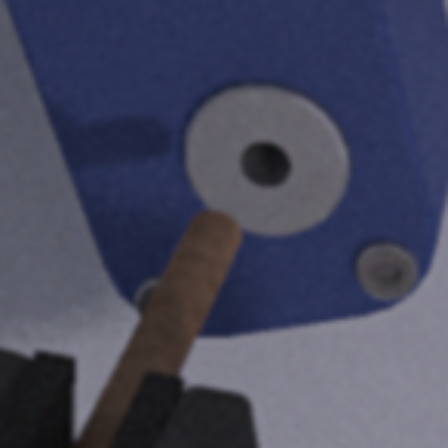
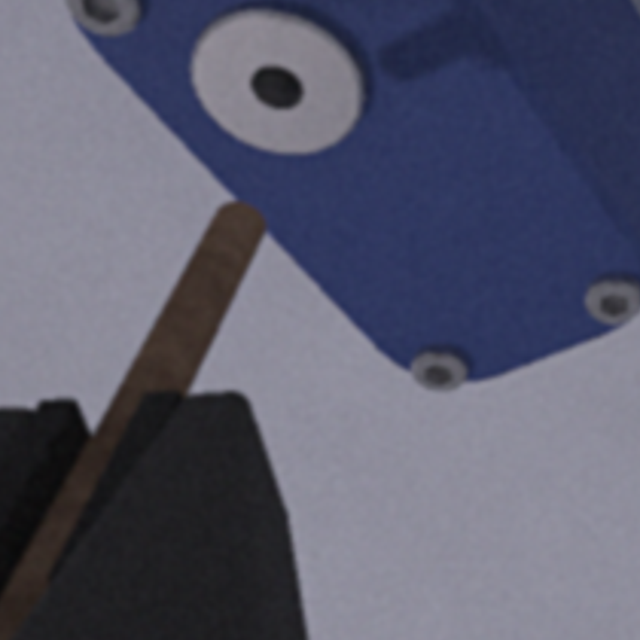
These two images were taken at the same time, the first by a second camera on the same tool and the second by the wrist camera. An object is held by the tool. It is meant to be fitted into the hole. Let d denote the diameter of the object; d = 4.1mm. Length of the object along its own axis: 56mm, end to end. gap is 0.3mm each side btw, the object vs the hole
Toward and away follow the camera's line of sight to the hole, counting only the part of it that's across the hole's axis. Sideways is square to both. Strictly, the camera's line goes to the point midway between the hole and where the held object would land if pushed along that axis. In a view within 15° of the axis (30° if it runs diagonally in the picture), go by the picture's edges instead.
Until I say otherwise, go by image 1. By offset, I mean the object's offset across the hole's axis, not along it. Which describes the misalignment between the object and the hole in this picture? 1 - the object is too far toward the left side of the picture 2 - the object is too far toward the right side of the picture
1
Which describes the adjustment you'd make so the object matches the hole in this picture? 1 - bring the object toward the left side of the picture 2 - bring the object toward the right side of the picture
2
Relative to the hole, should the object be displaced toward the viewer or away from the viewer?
Away from the viewer
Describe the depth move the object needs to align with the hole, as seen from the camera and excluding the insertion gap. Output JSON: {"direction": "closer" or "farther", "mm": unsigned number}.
{"direction": "farther", "mm": 0.7}
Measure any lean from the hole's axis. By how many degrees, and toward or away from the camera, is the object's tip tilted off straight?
9 degrees, toward the camera.
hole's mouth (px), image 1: [265, 164]
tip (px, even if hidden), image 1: [217, 228]
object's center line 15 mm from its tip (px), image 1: [165, 334]
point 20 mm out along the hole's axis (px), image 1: [217, 250]
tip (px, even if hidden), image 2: [242, 220]
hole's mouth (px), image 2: [277, 87]
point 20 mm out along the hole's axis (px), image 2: [225, 228]
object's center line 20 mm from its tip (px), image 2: [167, 365]
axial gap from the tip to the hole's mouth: 17.8 mm
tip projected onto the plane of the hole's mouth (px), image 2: [286, 96]
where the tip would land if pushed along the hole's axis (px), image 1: [261, 154]
